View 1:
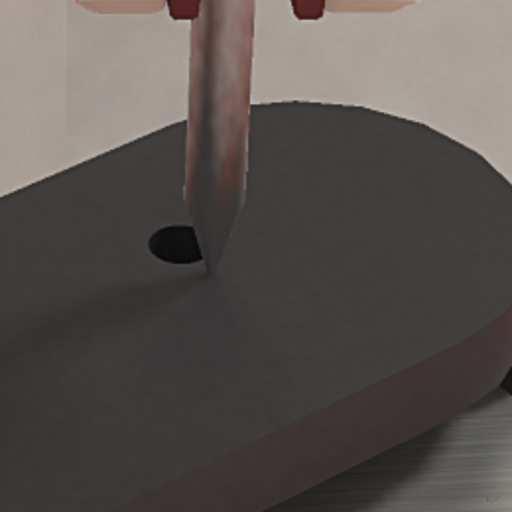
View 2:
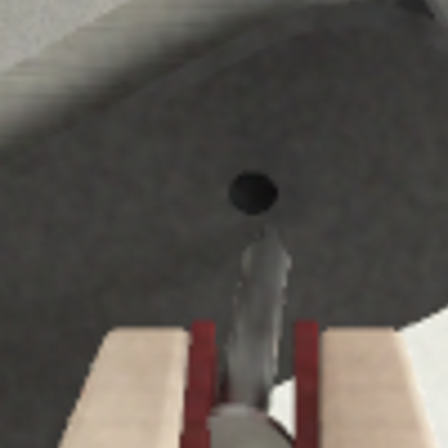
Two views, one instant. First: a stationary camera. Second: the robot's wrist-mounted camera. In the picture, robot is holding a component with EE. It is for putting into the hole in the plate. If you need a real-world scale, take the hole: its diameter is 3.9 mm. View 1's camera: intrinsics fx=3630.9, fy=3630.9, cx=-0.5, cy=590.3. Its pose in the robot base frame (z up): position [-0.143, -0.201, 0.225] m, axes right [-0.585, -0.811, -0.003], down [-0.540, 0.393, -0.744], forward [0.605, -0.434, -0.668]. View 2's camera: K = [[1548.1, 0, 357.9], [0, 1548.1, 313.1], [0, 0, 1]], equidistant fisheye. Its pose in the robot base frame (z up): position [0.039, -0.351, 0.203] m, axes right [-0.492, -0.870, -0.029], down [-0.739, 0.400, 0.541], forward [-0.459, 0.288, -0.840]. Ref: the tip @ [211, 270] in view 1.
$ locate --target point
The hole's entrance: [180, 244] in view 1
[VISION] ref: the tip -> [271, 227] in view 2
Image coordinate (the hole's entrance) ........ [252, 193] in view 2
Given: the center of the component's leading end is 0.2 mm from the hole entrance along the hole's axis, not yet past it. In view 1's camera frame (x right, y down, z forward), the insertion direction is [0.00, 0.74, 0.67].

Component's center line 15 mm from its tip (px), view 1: [220, 57]
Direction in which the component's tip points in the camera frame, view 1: [0.00, 0.74, 0.67]
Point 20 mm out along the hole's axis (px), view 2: [227, 332]
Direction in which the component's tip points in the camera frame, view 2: [0.03, -0.54, 0.84]
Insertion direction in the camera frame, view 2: [0.03, -0.54, 0.84]
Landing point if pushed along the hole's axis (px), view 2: [271, 226]
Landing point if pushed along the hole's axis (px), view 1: [211, 272]
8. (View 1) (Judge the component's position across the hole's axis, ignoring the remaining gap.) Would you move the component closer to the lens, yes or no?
No
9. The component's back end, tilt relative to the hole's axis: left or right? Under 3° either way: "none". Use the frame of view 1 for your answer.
none
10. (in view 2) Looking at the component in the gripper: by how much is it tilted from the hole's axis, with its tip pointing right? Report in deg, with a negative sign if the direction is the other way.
0
